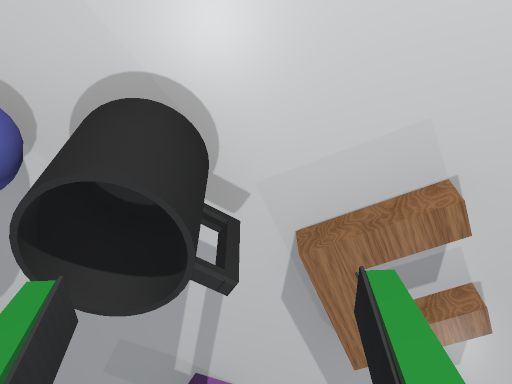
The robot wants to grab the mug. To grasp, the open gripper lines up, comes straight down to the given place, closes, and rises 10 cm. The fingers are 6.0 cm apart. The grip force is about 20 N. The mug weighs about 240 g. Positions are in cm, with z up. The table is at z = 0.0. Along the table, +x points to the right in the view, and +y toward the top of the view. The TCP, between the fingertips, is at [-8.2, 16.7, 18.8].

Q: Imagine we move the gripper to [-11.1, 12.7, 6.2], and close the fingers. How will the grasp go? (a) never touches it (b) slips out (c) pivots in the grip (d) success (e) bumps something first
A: d

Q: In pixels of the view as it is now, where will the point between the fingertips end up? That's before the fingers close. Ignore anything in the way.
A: [175, 169]

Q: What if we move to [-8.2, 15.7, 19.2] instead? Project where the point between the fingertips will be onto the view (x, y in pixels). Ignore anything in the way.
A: [217, 341]

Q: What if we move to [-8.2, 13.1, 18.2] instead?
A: [221, 378]
